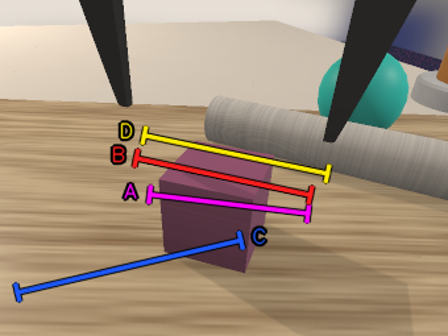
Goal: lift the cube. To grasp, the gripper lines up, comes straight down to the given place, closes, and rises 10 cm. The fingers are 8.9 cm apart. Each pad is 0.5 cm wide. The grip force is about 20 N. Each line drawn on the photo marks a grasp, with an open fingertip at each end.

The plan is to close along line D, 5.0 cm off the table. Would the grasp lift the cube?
No
